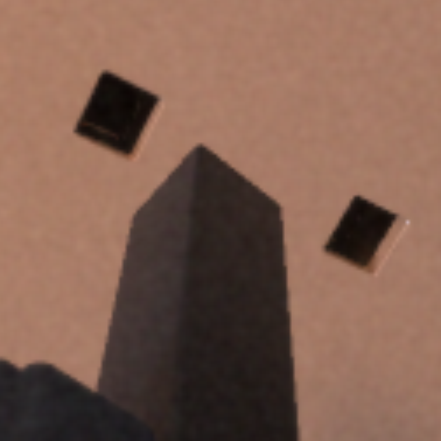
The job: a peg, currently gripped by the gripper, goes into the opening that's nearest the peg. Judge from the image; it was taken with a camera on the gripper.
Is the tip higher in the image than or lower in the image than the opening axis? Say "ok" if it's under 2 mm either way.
ok

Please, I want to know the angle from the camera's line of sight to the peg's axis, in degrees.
27.0°

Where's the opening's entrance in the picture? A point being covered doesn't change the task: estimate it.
(119, 116)

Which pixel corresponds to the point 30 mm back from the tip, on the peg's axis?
(193, 391)

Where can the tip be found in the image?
(205, 211)

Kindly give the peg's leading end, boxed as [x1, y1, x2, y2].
[137, 146, 276, 271]

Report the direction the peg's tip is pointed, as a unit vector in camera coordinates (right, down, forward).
[0.14, -0.56, 0.82]

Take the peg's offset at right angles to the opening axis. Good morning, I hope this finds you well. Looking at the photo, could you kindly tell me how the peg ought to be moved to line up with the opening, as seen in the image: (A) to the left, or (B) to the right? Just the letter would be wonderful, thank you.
A

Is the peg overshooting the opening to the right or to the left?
right

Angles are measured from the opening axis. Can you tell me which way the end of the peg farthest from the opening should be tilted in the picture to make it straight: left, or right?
Right

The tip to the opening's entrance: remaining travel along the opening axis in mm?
Can't tell exactly when looking along the axis: roughly 51 to 68 mm. A side view would help.

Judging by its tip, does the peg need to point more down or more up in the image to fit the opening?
down

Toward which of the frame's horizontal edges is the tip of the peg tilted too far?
Toward the top edge

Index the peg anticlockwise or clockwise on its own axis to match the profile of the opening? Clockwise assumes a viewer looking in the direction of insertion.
anticlockwise

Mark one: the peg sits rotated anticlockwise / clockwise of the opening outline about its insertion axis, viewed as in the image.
clockwise

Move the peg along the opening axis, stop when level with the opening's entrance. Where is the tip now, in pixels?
(125, 107)

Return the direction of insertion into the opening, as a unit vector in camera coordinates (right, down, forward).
[-0.09, -0.38, 0.92]

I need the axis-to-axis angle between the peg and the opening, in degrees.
17.4°
